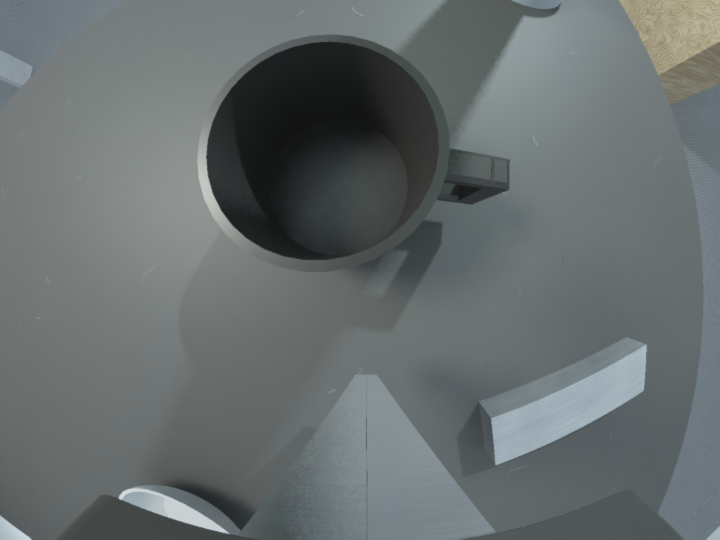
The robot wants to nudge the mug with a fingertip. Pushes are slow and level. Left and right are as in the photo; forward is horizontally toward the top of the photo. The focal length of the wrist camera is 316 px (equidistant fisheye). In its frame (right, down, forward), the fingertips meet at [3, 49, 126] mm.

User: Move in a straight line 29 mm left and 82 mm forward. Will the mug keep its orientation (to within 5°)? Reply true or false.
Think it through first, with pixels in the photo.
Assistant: The push goes from [366, 388] to [293, 189].
In the photo, it goes mostly up.
The center of mass is at [344, 173]. Projected to the push's height, it's at [341, 162].
The push's line passes left of the center of mass.
Pushing up, left of the center of mass, turns it clockwise.
Answer: false

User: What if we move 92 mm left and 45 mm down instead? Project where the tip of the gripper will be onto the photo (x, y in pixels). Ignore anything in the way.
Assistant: [212, 347]

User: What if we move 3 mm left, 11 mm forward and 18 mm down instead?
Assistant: [358, 349]
